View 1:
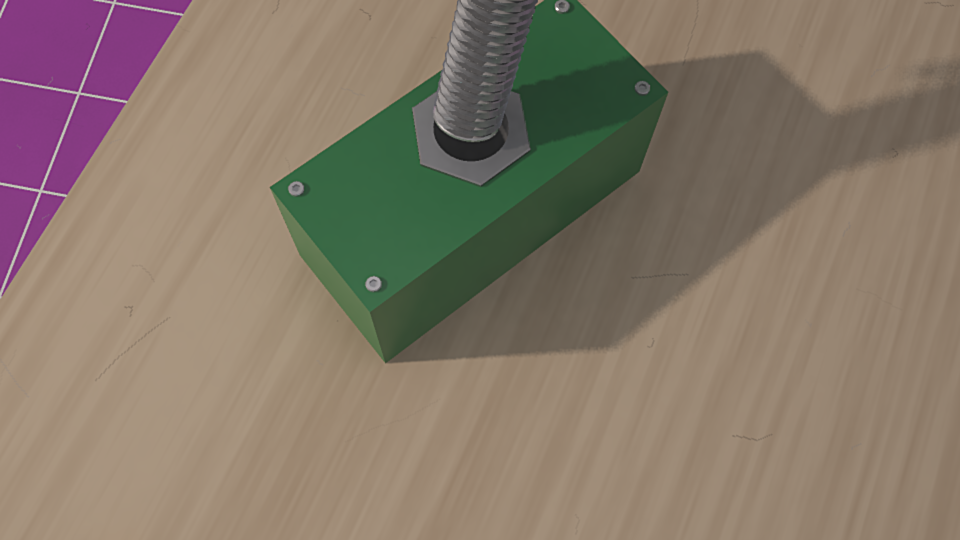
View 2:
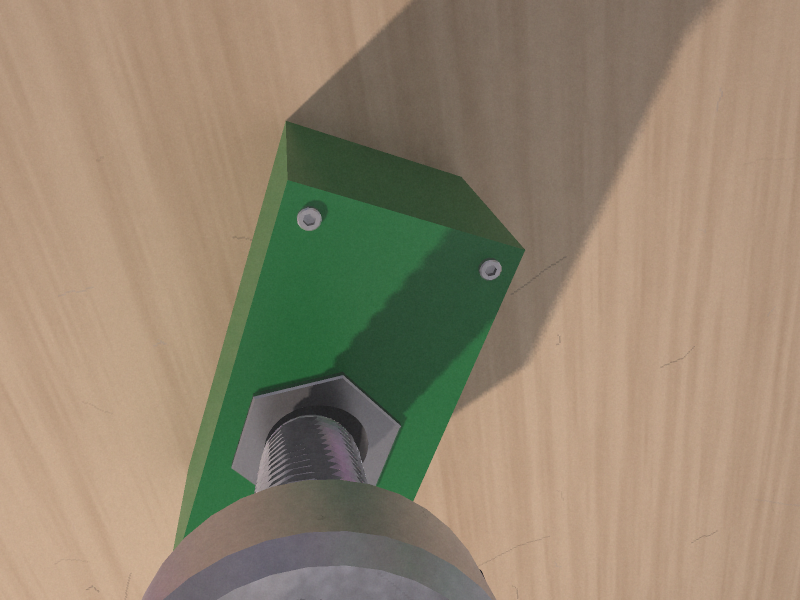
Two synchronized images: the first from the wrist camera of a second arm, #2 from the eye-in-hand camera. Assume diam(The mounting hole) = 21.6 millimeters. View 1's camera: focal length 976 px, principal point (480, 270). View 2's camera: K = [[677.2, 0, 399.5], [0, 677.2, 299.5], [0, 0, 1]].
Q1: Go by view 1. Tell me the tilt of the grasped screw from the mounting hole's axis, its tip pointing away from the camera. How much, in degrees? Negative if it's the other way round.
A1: -19

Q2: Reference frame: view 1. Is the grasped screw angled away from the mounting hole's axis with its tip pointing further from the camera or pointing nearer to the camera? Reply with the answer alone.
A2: Nearer

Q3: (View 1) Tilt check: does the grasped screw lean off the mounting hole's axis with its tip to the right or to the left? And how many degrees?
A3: Left, 11°

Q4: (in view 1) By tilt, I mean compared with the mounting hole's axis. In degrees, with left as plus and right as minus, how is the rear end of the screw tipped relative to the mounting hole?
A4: -11°

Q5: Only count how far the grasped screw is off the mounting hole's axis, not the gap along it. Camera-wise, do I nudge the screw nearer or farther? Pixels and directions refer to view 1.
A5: nearer

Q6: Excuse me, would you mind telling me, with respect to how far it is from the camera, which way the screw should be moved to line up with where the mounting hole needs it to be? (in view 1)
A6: Nearer the camera
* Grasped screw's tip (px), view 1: (466, 119)
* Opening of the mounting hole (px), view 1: (471, 127)
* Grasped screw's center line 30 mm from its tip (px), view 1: (488, 33)
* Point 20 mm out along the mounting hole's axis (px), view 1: (471, 90)
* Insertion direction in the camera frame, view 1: [-0.01, 0.35, 0.94]
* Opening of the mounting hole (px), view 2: (317, 448)
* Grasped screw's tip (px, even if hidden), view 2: (310, 460)
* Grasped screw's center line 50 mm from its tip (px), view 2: (315, 574)
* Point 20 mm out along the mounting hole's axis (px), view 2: (322, 516)
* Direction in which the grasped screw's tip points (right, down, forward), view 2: [-0.14, -0.06, 0.99]
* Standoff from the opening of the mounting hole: 4 mm
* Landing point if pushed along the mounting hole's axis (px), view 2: (309, 449)
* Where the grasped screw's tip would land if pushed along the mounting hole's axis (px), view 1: (466, 125)

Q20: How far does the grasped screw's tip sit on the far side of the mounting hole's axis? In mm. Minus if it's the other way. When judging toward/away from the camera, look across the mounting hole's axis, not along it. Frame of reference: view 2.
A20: 0
